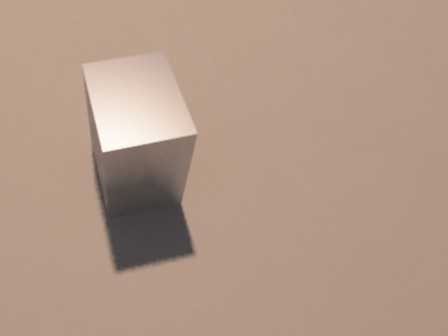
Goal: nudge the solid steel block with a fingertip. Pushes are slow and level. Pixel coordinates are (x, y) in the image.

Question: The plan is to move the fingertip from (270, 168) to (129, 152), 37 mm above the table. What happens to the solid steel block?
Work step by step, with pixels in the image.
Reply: In the image, it goes mostly left.
The center of mass is at (134, 138). Projected to the push's height, it's at (135, 124).
The push's line passes below the center of mass.
Pushing left, below the center of mass, turns it clockwise.
Answer: It slides, and turns clockwise by about 45° (seen from above).
